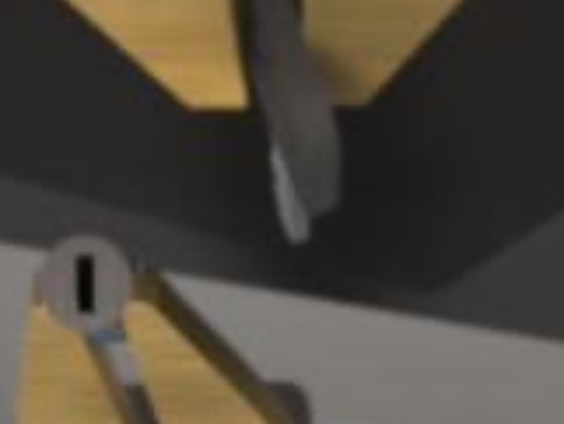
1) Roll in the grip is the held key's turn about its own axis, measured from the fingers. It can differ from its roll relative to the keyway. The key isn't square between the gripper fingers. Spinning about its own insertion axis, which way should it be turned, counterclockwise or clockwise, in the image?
clockwise
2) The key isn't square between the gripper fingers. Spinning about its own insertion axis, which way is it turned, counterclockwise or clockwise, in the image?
counterclockwise
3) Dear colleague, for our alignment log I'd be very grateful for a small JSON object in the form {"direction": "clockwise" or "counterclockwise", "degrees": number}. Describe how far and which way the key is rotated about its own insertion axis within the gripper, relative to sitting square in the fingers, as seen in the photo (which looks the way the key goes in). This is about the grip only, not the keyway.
{"direction": "counterclockwise", "degrees": 20}
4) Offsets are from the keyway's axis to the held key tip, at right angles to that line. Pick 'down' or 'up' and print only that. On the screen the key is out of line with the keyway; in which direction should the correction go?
down
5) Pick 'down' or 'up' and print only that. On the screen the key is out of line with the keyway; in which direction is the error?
up
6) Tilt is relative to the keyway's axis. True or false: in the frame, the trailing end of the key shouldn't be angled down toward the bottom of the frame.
False
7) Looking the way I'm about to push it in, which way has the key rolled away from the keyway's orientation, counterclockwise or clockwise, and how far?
Counterclockwise, 20°.
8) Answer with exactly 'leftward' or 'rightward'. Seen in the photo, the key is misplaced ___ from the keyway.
rightward
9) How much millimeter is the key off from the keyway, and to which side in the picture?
31 mm to the right
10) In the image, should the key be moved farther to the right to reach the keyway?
No
